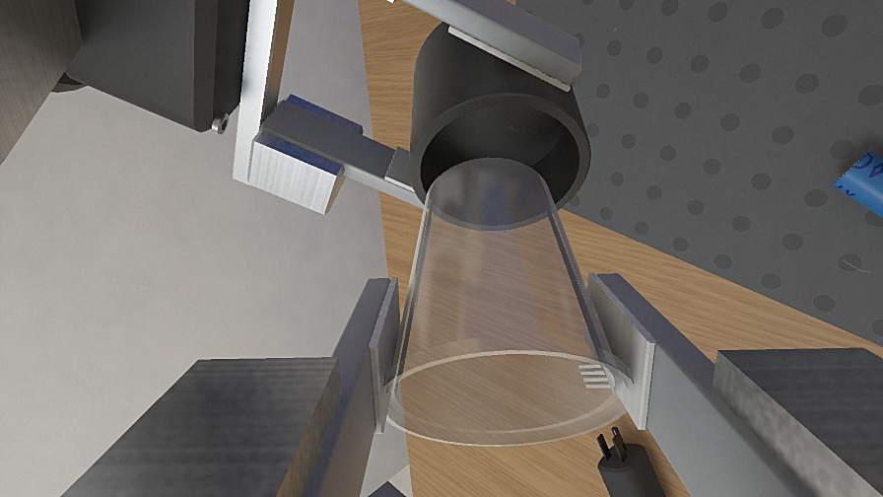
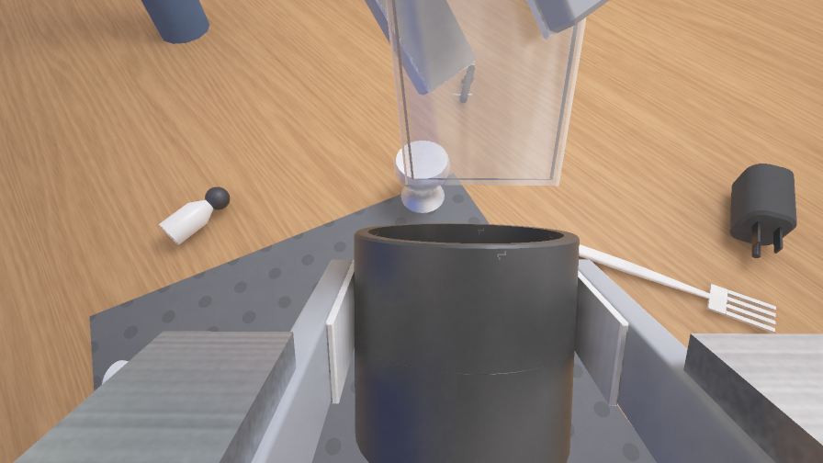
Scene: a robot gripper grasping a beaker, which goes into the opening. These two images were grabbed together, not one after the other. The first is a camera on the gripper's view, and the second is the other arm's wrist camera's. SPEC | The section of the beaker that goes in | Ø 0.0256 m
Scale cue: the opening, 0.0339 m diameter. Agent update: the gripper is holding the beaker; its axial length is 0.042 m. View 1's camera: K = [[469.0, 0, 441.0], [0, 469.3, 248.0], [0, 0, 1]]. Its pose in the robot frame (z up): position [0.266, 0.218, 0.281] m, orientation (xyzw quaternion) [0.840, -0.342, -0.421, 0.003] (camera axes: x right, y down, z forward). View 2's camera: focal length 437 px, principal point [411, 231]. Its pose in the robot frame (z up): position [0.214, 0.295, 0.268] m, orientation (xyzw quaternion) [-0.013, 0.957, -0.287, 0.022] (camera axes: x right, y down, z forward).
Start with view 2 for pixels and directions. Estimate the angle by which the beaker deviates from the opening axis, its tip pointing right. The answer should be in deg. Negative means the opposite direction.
0
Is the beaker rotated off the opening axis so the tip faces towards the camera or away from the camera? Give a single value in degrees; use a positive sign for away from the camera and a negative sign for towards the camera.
1
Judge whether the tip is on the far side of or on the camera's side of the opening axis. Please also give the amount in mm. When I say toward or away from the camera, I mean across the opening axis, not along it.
1.9 mm to the camera's side
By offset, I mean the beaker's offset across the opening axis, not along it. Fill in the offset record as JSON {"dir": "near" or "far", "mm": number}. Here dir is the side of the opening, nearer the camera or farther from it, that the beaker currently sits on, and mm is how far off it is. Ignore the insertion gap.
{"dir": "near", "mm": 1.9}
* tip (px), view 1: [487, 205]
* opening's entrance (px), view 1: [498, 173]
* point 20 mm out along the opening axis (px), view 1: [507, 245]
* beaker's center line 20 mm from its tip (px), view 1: [493, 286]
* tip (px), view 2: [480, 185]
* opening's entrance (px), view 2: [463, 231]
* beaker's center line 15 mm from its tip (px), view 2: [482, 95]
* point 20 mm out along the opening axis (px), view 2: [465, 116]
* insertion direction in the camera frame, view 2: [-0.01, 1.00, 0.10]
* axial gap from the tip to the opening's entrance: 8.2 mm
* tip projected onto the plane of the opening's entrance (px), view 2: [479, 233]
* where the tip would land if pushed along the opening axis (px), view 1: [484, 178]
